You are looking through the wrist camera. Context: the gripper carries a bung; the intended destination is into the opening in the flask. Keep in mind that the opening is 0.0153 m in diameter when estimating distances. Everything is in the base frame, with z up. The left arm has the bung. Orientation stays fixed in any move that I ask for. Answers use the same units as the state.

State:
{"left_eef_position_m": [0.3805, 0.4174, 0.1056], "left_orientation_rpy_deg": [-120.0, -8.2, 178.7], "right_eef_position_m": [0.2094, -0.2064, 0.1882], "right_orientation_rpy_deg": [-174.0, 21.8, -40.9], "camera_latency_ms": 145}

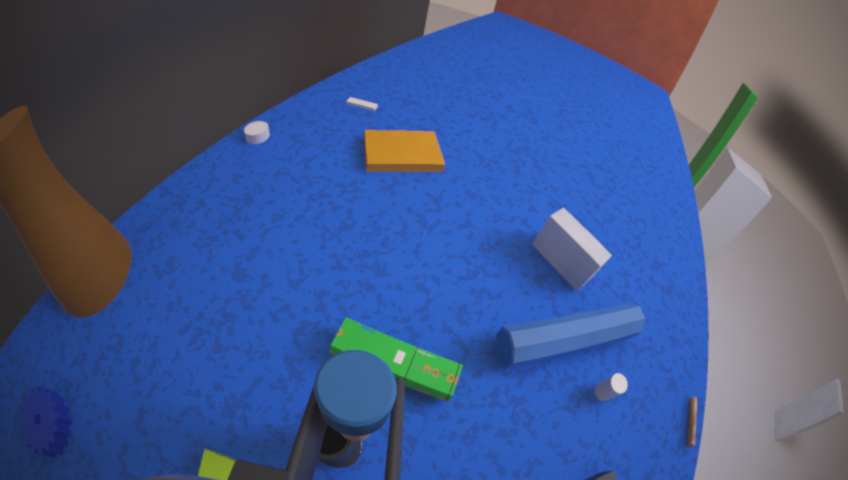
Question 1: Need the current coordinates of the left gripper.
[0.3805, 0.4174, 0.1056]
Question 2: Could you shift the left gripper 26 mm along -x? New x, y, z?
[0.3545, 0.4174, 0.1056]
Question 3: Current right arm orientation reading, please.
[-174.0, 21.8, -40.9]
